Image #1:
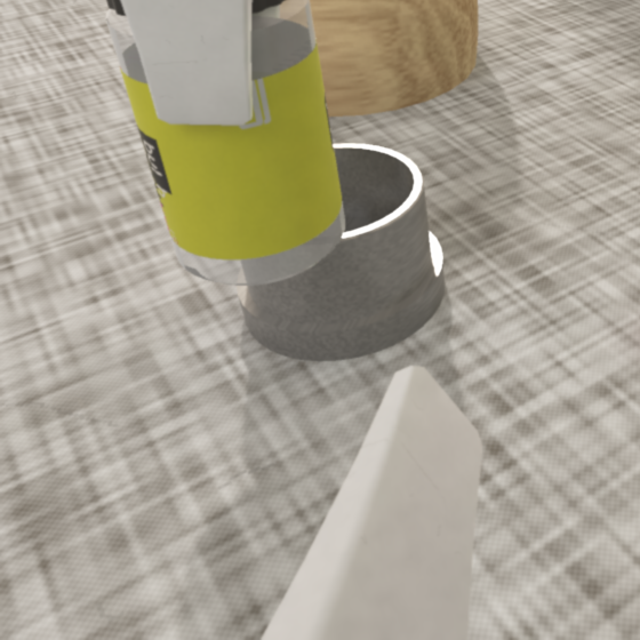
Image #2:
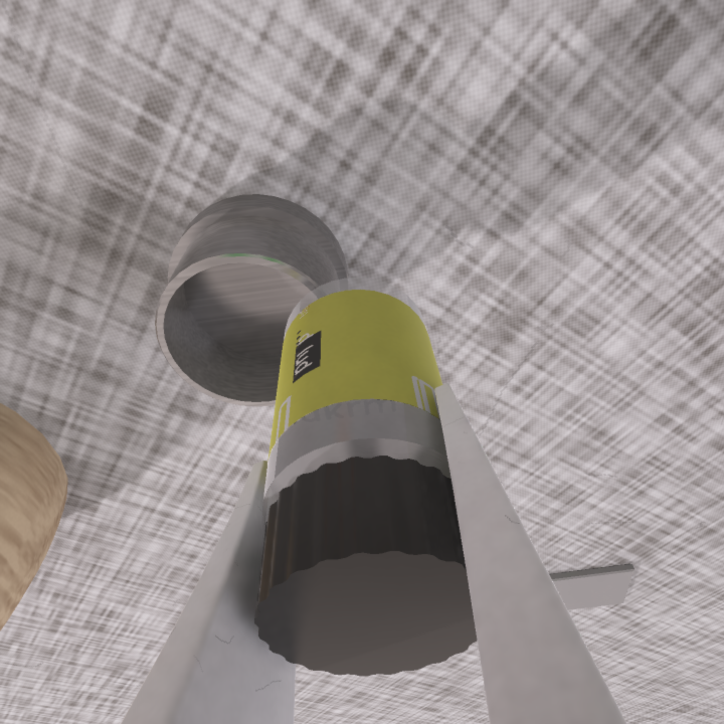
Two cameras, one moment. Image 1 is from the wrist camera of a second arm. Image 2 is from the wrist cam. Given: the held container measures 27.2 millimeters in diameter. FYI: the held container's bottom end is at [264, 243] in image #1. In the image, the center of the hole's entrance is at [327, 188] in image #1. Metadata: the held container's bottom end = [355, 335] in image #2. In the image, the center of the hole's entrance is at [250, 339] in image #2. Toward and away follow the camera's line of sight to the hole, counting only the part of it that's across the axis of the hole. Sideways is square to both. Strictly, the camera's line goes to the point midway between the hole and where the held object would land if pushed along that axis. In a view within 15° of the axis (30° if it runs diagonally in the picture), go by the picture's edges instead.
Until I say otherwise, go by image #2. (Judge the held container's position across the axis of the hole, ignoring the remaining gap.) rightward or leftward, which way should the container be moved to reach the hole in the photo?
leftward
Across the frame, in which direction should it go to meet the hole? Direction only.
left
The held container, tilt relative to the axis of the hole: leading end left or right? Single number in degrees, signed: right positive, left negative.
0
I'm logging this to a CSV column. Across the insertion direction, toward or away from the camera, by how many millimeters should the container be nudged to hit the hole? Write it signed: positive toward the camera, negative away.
-3.8
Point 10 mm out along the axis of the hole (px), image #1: [319, 142]
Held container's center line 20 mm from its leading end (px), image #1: [241, 140]
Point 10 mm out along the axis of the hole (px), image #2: [243, 370]
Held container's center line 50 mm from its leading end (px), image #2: [373, 569]
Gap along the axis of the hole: 1.4 mm
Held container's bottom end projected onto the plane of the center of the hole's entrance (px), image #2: [355, 331]
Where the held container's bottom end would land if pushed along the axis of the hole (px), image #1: [266, 250]
